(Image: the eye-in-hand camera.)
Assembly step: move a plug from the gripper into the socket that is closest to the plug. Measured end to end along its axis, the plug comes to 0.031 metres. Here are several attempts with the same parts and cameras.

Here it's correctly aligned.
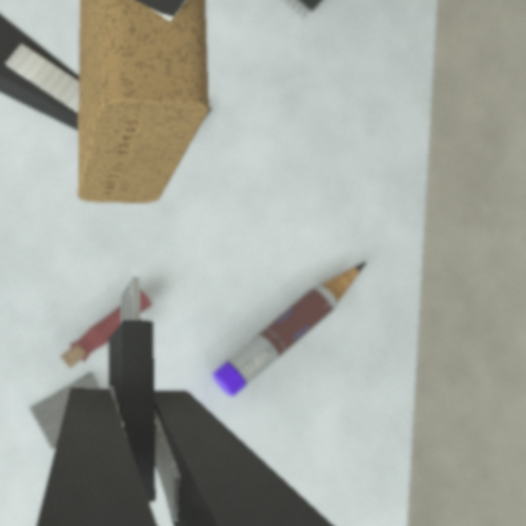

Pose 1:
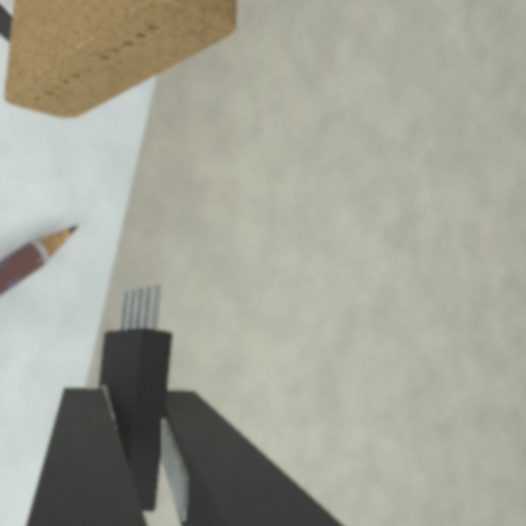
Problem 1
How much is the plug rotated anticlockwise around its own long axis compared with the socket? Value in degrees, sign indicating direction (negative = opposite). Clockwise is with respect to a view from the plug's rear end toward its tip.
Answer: 14.2

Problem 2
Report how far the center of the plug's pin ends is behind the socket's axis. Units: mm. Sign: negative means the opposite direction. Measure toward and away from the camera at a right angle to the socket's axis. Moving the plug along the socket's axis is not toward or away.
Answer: 4.4

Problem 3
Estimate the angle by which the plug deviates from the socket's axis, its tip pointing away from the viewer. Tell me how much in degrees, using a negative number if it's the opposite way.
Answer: -3.3
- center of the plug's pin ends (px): (141, 288)
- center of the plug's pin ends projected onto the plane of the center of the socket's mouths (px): (156, 57)
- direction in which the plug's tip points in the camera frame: [0.12, -0.98, 0.18]

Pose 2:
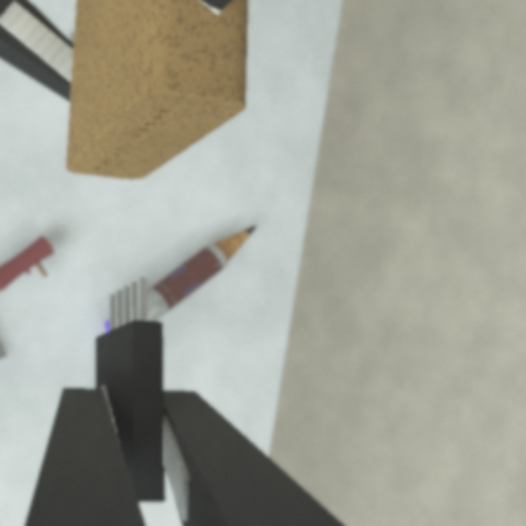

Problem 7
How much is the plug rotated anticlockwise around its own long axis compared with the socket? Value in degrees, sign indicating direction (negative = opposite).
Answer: -1.2

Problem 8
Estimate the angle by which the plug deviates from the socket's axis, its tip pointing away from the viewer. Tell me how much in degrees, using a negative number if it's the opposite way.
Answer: 4.0
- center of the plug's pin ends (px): (126, 286)
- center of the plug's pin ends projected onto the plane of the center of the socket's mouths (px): (134, 124)
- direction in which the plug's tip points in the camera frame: [0.02, -0.96, 0.26]

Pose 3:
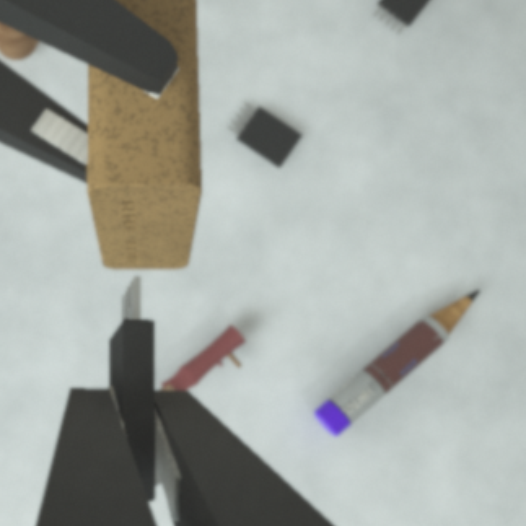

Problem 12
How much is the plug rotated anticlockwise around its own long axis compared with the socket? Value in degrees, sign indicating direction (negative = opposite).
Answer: -8.3

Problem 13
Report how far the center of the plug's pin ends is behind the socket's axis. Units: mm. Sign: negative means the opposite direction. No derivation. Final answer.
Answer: 1.9

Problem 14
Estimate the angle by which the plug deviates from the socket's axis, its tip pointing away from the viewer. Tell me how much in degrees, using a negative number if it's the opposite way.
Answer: 0.0
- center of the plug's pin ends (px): (131, 286)
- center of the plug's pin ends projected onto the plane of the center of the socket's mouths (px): (130, 219)
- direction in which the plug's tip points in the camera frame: [0.03, -0.96, 0.28]

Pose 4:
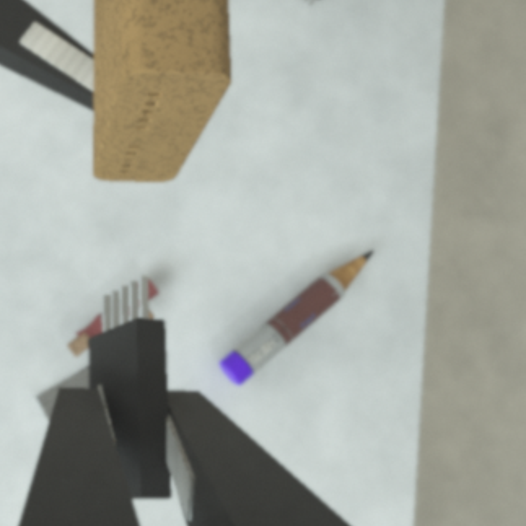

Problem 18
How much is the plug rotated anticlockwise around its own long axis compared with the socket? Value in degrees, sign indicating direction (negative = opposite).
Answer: -16.9

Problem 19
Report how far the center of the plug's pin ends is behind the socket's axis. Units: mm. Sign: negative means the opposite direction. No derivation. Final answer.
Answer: 2.9

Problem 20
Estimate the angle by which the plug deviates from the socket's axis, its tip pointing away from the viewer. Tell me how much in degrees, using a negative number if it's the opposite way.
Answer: 1.9
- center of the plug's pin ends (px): (123, 286)
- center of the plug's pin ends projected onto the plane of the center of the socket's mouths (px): (123, 119)
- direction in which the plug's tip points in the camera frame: [0.01, -0.96, 0.29]
